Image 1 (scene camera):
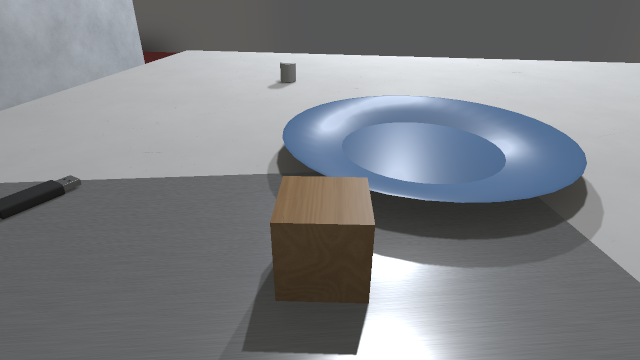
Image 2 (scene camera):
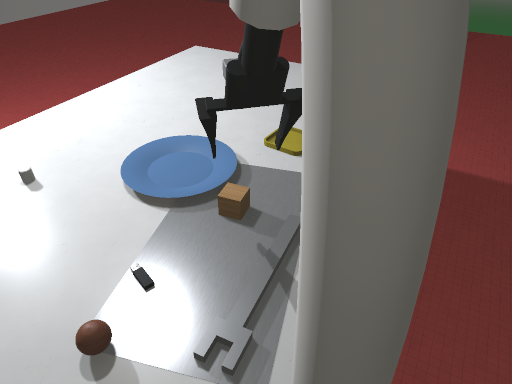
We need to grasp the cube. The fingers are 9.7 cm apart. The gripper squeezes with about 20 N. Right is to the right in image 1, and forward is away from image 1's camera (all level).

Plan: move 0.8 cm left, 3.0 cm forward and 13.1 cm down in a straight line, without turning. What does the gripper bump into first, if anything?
The table
